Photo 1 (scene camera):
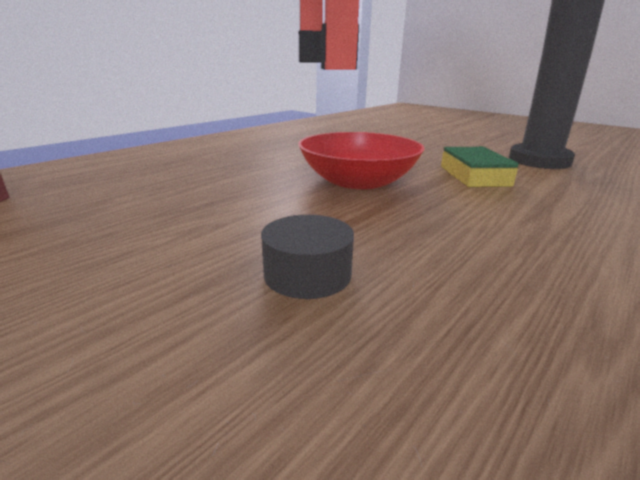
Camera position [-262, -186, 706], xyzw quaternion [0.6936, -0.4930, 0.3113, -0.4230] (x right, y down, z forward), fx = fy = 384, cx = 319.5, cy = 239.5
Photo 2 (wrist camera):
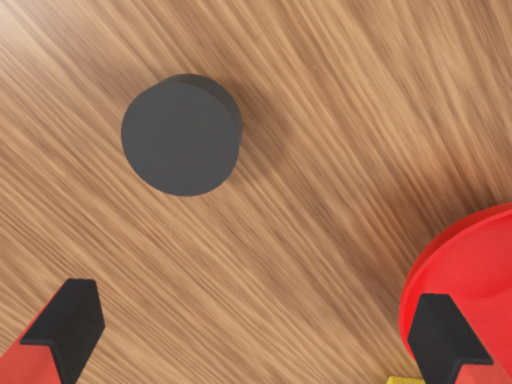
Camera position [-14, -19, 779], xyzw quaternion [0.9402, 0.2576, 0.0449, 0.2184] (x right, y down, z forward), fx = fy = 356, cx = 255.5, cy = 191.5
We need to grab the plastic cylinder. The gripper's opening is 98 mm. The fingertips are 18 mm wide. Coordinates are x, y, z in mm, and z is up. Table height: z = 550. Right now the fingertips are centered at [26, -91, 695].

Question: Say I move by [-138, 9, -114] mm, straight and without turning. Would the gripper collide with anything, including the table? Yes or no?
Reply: No

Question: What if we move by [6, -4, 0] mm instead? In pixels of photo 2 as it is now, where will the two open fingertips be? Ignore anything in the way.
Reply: [116, 320] and [419, 333]

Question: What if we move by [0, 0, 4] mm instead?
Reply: [94, 313] and [416, 327]

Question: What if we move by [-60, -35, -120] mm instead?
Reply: [72, 164] and [228, 170]

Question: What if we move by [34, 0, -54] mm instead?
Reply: [217, 251] and [426, 259]
